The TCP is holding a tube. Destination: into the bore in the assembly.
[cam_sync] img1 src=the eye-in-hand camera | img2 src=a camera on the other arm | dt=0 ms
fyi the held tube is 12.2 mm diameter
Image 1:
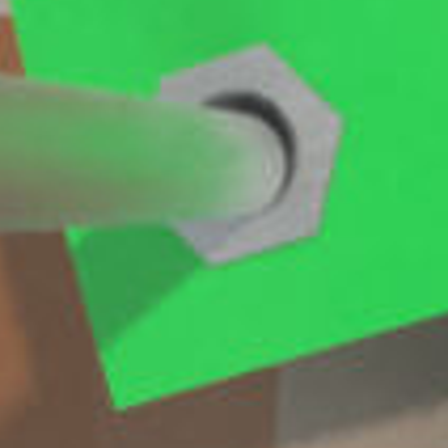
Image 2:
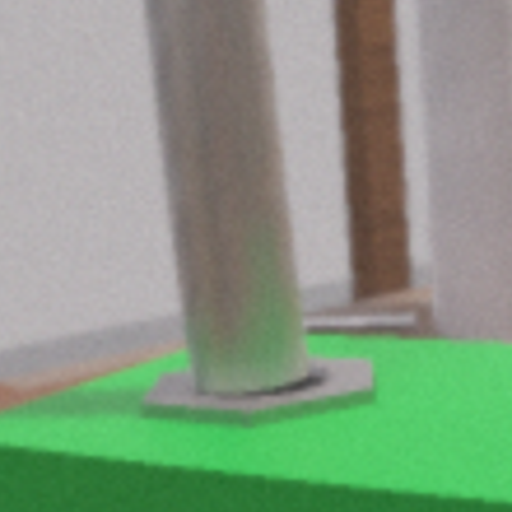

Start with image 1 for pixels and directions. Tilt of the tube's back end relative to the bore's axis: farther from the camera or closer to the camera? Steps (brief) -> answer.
If it were straight, the tube would be seen about 17° from end-on
It's seen about 19° from end-on
Its back end leans 19 - 17 = 2° farther from the camera, so its tip points closer to the camera
So: Farther
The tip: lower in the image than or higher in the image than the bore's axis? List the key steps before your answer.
Tip at (235, 165), bore at (236, 154)
Gap along the axis ≈ 0.4 mm
Pushed straight in, it lands at (236, 166)
Its miss has a component of 11.4 px down in the image
Scale that way ≈ 8.62 px/mm
Offset = 11.4 / 8.62 = 1.3 mm
So: Lower
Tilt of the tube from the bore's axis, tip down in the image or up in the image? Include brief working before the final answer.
Tip at (235, 165)
50 mm back along its center line: (40, 155)
If it were straight, that would be at (60, 135)
The difference has a component of 22.9 px down in the image
At about 12.2 px/mm, that's 22.9 / 12.2 = 1.9 mm
Its back end leans asin(1.9 / 50) = 2° that way, so its tip points up in the image
So: Up
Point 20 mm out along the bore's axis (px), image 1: (180, 143)
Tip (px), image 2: (250, 378)
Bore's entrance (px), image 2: (261, 380)
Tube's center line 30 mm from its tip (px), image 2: (214, 86)
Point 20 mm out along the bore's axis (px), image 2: (246, 187)
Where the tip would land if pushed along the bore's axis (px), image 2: (251, 382)
